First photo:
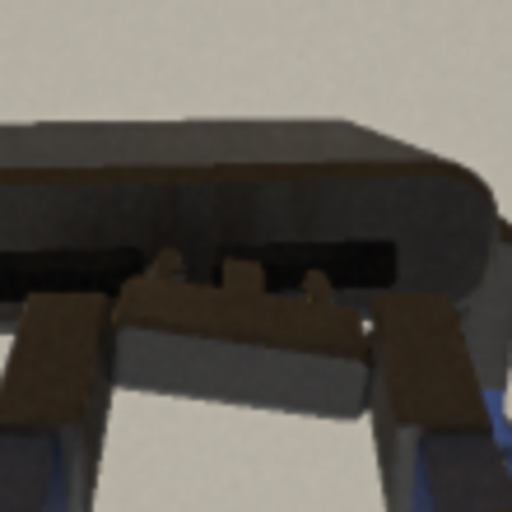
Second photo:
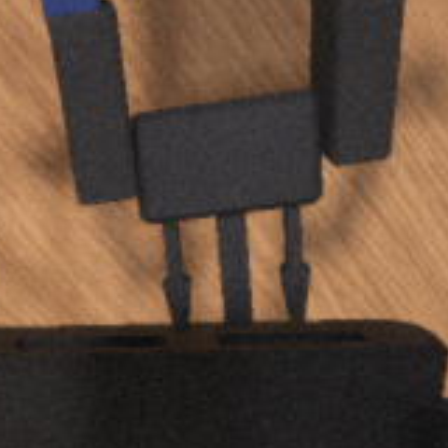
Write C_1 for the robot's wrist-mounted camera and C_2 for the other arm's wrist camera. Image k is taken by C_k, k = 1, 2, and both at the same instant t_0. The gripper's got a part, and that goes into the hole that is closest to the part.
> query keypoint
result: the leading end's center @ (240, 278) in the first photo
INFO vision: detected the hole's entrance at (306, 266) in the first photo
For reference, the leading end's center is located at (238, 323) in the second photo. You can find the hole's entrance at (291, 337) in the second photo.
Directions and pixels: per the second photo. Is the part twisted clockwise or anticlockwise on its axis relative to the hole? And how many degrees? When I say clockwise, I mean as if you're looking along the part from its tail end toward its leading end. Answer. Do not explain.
clockwise, 9°
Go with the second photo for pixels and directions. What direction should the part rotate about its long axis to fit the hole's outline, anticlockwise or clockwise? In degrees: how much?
anticlockwise, 9°
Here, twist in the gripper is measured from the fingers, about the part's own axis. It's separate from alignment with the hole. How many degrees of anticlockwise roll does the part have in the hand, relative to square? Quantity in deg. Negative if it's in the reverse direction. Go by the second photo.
-9
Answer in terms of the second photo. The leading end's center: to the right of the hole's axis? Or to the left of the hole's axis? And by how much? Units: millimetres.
left, 8 mm
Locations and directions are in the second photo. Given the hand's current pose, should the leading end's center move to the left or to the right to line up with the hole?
right
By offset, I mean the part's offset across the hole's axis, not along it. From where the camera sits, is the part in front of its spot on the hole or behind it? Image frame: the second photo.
in front
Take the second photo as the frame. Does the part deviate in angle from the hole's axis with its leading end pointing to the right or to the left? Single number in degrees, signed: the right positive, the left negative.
7
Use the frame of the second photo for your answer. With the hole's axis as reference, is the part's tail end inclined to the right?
no
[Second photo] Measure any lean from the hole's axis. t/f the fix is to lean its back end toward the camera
false
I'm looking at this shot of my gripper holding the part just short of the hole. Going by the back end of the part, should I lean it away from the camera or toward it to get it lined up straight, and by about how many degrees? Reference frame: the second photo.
Away from the camera, 6°
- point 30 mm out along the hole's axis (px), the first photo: (362, 327)
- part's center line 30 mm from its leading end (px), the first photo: (239, 363)
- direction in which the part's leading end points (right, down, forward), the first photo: [-0.01, -0.29, 0.96]
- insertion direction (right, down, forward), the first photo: [-0.15, -0.23, 0.96]
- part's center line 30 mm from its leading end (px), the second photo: (222, 120)
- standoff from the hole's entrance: 3 mm
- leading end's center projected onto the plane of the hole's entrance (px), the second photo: (237, 340)
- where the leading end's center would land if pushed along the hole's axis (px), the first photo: (237, 273)
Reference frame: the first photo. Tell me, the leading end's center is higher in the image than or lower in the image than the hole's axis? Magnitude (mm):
lower, 1 mm
